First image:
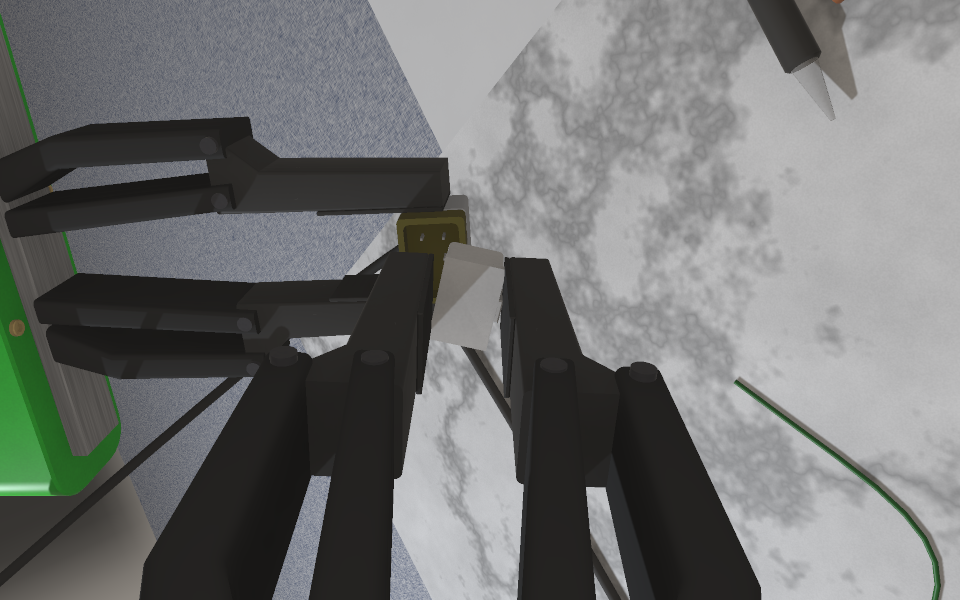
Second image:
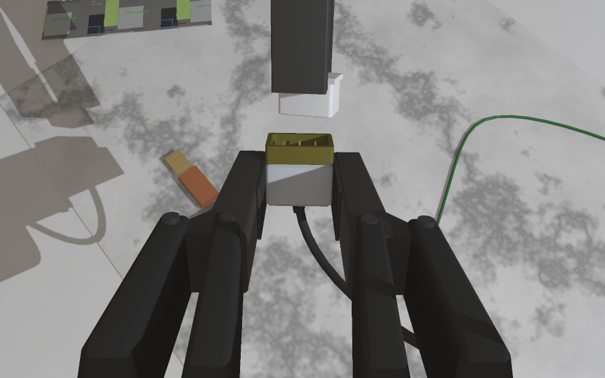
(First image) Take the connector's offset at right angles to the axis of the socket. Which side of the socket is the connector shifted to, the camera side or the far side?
The far side, 0.9 mm.
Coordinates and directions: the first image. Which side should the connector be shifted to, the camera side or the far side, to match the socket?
The camera side, 0.9 mm.
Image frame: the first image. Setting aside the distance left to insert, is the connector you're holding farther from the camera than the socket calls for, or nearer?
Farther
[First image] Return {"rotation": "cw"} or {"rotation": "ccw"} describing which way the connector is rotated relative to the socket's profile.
{"rotation": "cw"}
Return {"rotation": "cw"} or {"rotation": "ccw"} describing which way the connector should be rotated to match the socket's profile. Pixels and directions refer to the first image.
{"rotation": "ccw"}
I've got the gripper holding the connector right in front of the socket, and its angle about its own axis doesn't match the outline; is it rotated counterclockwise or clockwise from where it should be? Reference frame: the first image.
It's rotated 16° clockwise from where it should be.
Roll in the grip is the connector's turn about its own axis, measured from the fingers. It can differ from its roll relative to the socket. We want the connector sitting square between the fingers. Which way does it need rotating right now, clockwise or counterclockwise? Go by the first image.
It needs rotating counterclockwise, by 10°.
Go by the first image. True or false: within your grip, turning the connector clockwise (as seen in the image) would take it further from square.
True
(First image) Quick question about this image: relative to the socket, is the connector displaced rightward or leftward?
It's displaced rightward.
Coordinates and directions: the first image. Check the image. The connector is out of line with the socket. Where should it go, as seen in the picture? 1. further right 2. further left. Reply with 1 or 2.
2
